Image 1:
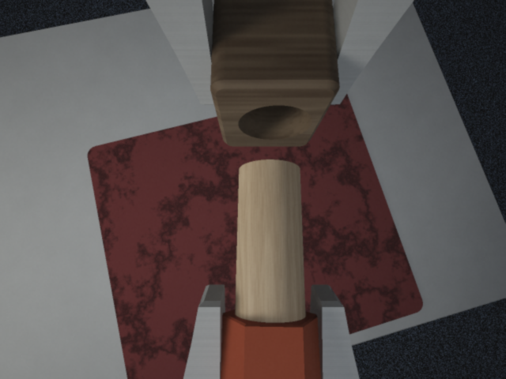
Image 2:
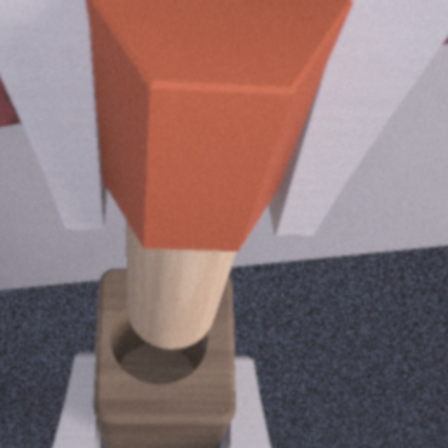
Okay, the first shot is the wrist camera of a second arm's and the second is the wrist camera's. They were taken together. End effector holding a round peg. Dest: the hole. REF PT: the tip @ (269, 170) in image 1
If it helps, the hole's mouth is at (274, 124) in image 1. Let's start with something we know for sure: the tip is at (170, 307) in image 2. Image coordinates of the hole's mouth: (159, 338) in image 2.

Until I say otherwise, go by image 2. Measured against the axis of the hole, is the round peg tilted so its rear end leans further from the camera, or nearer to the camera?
Nearer
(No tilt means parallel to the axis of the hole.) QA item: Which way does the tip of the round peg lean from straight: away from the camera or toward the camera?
The tip leans 2° away from the camera.
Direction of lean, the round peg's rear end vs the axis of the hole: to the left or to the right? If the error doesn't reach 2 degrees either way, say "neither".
neither
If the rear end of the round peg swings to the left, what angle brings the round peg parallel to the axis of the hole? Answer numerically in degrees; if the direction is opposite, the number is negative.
1
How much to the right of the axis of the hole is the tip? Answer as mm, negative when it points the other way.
2.4
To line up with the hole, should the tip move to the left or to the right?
Left
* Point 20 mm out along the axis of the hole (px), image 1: (275, 174)
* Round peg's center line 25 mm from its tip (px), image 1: (269, 238)
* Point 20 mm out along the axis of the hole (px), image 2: (161, 304)
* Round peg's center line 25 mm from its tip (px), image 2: (179, 255)
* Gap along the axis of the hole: 18.5 mm
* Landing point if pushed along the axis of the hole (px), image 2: (167, 338)
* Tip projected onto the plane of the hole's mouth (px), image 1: (268, 124)
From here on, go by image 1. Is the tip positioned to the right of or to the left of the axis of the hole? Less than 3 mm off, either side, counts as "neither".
neither
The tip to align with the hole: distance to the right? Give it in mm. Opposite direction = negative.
2.4
